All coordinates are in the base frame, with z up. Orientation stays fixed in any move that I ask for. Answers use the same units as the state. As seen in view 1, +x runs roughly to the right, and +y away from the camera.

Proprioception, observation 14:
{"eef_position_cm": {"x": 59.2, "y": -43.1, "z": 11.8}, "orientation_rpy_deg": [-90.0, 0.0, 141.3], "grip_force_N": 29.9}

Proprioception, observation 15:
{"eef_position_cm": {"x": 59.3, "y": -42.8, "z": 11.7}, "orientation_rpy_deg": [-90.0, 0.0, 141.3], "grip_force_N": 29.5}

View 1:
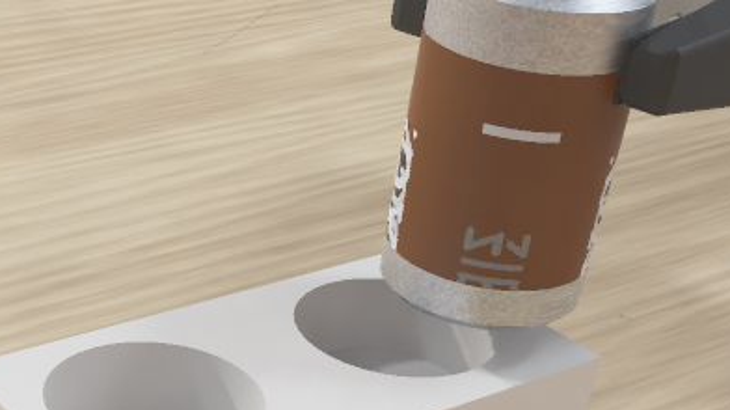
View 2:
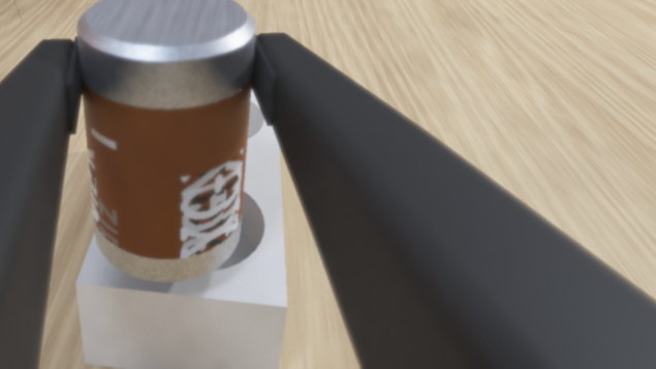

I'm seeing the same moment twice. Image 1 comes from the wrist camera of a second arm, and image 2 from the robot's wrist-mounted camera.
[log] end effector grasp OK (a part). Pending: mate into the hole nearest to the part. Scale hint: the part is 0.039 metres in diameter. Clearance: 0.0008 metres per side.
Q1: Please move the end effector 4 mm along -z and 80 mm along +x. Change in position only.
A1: {"x": 8.0, "y": 0.0, "z": -0.4}
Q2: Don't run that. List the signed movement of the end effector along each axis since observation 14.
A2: {"x": 0.1, "y": 0.3, "z": -0.1}
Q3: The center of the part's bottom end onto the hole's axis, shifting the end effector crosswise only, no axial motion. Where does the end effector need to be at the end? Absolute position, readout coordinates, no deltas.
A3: {"x": 57.8, "y": -43.2, "z": 11.7}
